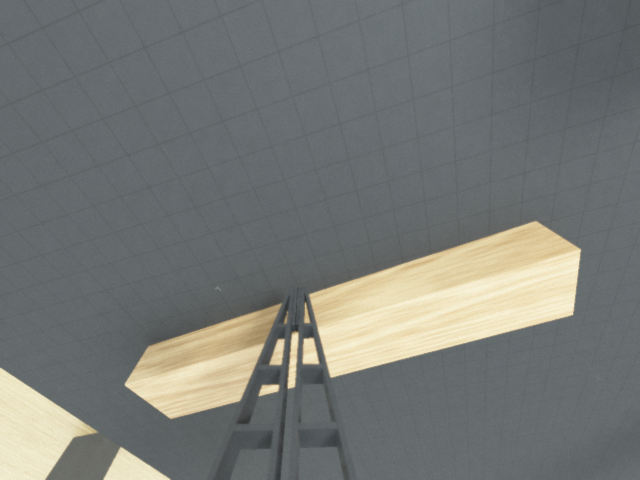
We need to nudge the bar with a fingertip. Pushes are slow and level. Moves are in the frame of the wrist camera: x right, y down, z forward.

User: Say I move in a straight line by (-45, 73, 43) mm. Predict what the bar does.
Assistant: It slides, and turns counterclockwise by about 15° (seen from above).

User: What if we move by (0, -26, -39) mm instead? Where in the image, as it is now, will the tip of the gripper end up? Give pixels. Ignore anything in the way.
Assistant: (289, 236)

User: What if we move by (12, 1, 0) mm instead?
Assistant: (322, 292)

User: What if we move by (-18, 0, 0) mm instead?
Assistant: (261, 291)
